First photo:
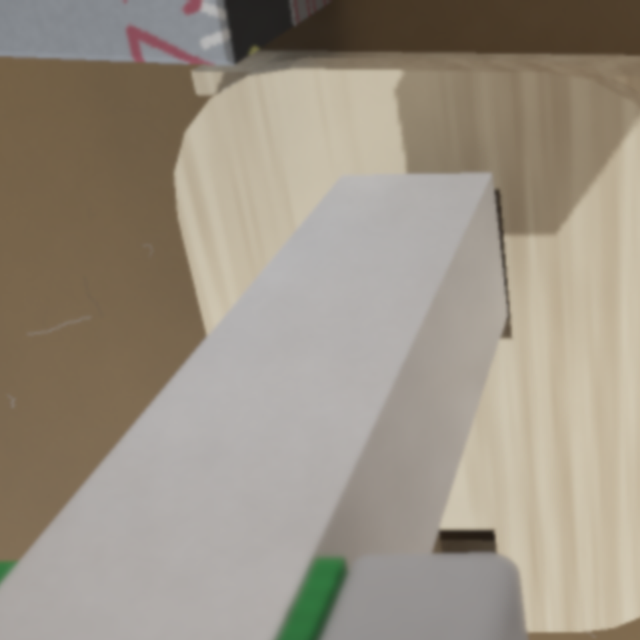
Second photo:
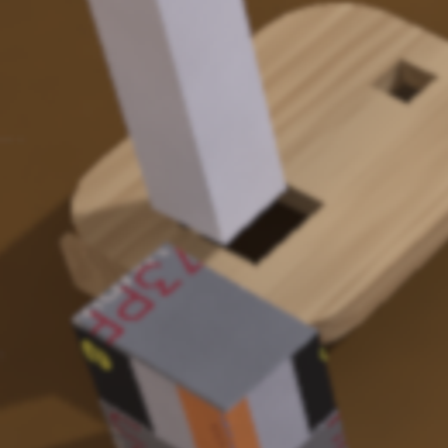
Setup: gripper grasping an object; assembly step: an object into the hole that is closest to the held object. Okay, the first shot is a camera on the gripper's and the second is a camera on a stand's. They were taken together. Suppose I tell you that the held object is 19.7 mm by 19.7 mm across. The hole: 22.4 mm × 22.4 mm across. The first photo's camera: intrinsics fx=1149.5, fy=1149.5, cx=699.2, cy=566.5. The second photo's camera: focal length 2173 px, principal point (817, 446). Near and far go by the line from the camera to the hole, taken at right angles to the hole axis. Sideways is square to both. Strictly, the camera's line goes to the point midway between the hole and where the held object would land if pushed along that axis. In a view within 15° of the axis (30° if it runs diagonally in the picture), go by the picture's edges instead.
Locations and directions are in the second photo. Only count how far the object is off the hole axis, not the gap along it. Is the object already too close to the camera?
Yes

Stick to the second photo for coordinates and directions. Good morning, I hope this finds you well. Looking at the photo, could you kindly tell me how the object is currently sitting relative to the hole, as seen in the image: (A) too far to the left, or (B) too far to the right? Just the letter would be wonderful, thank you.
A

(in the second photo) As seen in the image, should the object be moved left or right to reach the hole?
Right

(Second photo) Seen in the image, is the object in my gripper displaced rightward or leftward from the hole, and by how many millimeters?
Leftward, 5.7 mm
